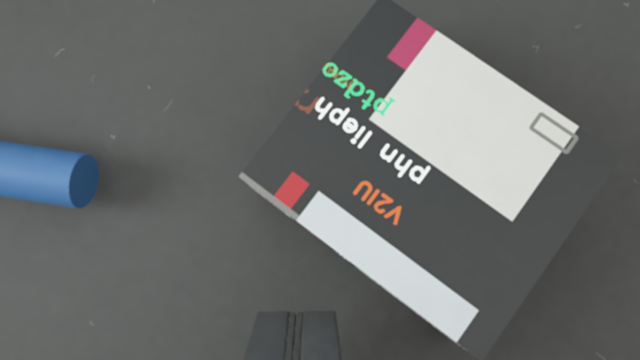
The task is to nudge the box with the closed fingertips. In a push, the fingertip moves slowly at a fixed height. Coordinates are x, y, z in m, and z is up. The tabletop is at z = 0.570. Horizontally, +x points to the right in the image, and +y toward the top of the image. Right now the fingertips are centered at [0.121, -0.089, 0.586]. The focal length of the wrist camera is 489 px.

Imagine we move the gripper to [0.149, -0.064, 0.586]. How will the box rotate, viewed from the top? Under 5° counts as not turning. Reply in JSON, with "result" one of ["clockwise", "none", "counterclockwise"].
{"result": "counterclockwise"}

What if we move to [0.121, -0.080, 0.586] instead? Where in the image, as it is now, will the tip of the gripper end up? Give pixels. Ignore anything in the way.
[298, 303]
